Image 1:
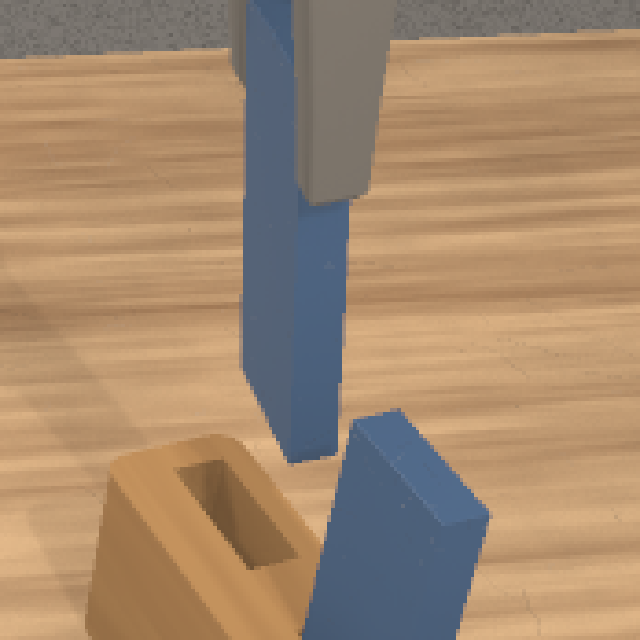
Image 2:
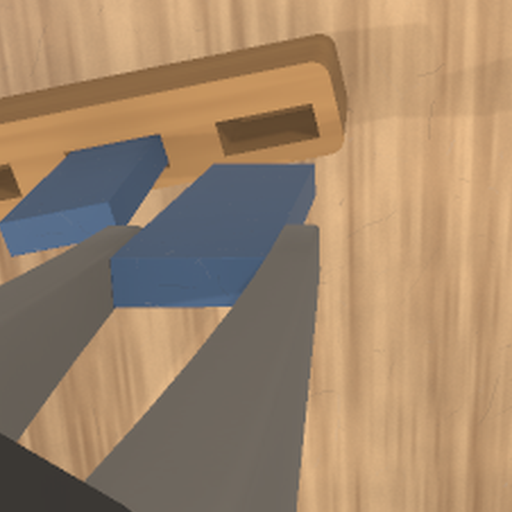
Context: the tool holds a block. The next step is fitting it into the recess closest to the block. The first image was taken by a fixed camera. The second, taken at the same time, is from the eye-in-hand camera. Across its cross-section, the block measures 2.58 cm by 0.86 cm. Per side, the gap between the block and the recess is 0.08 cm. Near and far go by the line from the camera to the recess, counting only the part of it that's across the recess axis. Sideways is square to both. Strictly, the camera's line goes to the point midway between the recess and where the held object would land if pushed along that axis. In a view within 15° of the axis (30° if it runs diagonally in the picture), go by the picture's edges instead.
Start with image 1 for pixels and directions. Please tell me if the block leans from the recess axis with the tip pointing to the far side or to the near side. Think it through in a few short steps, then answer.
If it were straight, the block would be seen about 52° from end-on
It's seen about 47° from end-on
Its rear end leans 52 - 47 = 5° to the near side, so its tip points to the far side
So: far side
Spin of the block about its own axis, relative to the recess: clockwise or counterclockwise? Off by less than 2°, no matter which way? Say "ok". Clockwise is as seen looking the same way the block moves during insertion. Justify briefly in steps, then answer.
Across its tip, its midline runs from (264, 415) to (311, 405)
Matched to the recess, that would run from (266, 418) to (309, 402)
So it's rolled about 11° clockwise
So: clockwise
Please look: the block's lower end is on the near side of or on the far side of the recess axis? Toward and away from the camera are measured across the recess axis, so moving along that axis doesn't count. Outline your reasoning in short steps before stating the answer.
Image 1: tip at (287, 410), recess at (235, 512)
Image 2: tip at (265, 179), recess at (267, 130)
Let g be the gap along the axis, d the offset away from image 1's camera, and s the offset to the right in image 1
s ≈ 5.2 mm
In image 1 it looks 19.2 mm out along the axis: 0.76 g + 0.65 d = 19.2
In image 2 it looks 3.8 mm across the axis (right is positive): 1.0 d - 0.06 s = 3.8
Solving: g = 21.7 mm, d = 4.1 mm
So: far side
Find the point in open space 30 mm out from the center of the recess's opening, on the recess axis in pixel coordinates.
(262, 381)
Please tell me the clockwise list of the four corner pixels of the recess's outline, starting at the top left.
(173, 469), (222, 458), (300, 557), (249, 570)
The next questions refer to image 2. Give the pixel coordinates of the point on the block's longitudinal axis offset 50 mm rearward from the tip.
(226, 233)
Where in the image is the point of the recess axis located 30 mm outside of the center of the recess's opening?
(253, 167)
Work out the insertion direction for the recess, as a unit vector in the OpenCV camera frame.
[-0.04, -0.35, 0.94]
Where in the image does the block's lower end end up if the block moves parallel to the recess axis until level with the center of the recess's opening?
(274, 152)
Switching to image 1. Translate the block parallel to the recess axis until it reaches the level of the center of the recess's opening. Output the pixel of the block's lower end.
(267, 504)
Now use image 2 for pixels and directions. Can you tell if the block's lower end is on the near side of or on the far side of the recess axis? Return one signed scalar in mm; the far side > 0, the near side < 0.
5.5
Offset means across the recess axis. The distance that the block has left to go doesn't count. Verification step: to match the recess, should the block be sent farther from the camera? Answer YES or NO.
NO
